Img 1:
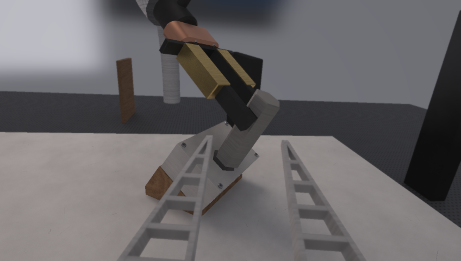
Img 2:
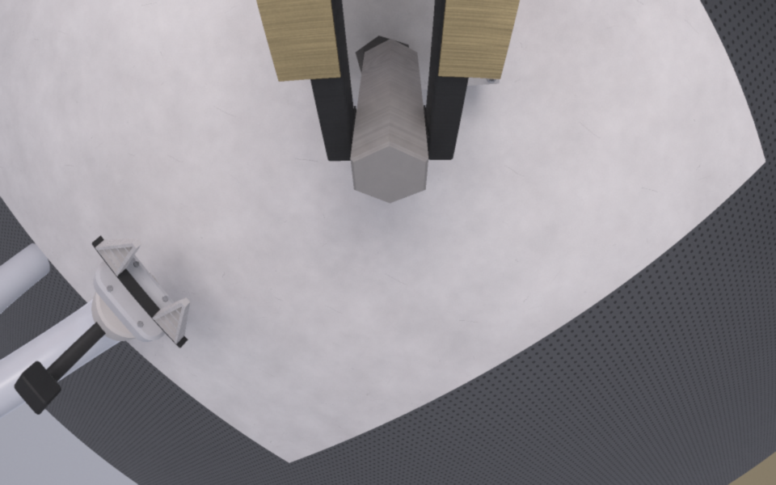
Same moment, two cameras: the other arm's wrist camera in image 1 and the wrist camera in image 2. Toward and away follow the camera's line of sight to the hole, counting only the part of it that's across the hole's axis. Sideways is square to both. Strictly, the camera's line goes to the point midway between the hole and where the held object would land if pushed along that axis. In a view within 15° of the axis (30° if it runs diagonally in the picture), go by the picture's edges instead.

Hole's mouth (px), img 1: (224, 160)
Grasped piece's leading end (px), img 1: (227, 159)
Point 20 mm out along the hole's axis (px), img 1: (233, 150)
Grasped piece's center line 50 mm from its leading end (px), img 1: (247, 130)
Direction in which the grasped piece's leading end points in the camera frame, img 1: [-0.46, 0.74, 0.49]
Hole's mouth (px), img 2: (384, 60)
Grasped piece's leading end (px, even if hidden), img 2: (391, 64)
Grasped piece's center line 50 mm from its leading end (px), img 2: (390, 110)
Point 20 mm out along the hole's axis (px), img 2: (384, 80)
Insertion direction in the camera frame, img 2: [0.00, -0.88, 0.47]
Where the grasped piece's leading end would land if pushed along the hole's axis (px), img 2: (391, 61)
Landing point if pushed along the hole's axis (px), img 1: (226, 160)
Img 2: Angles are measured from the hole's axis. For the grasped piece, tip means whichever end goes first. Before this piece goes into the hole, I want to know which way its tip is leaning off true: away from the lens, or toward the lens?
Away from the lens
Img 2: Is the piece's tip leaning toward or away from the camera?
It's leaning away from the camera.
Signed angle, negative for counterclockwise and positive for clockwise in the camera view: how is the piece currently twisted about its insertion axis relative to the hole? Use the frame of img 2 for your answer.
8.9°
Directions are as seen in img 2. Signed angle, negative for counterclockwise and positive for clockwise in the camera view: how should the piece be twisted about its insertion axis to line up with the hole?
-8.9°
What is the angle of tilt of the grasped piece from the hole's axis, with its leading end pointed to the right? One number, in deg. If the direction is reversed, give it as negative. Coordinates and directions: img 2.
0.7
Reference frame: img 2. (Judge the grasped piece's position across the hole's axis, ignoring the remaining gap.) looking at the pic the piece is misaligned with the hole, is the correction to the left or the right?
to the left
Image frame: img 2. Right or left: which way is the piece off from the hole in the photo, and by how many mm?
Right, 3.9 mm
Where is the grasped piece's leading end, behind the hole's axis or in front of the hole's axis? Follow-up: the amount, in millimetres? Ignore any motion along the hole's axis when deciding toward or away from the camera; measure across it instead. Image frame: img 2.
Behind, 1.1 mm
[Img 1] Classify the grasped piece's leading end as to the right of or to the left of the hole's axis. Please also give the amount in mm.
Right, 2.2 mm
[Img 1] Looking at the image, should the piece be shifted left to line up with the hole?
Yes
